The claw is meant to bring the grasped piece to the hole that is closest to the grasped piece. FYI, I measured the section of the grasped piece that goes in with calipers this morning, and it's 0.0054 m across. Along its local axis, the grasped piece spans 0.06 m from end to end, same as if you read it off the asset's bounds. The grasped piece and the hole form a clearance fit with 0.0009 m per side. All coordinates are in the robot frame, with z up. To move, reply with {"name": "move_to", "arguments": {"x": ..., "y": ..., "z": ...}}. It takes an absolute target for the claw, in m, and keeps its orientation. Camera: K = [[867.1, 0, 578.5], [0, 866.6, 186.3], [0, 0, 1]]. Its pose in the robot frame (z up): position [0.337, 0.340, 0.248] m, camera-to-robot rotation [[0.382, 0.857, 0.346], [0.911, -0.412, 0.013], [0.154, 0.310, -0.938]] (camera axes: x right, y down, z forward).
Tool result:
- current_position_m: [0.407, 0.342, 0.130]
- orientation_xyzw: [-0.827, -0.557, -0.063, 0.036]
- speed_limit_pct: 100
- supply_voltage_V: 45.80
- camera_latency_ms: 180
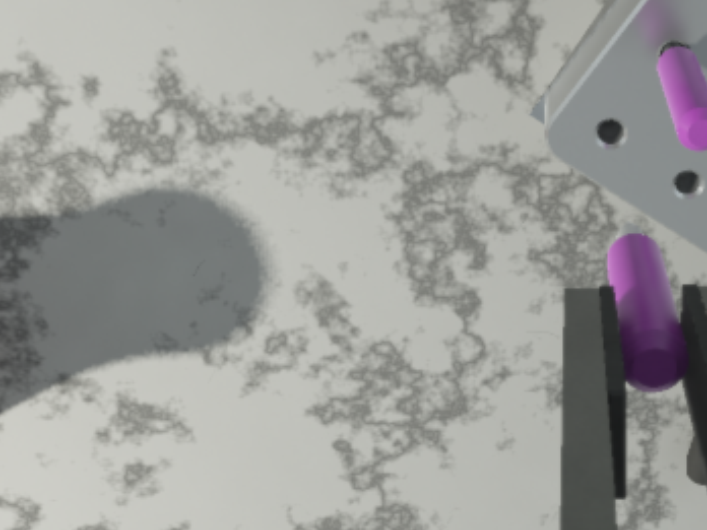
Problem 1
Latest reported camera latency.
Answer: 180 ms

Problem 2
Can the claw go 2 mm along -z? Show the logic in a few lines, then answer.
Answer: Now at [0.407, 0.342, 0.130]
Move by [0.000, 0.000, -0.002]
x: 0.407 + 0.000 = 0.407
y: 0.342 + 0.000 = 0.342
z: 0.130 - 0.002 = 0.128
Answer: {"name": "move_to", "arguments": {"x": 0.407, "y": 0.342, "z": 0.128}}
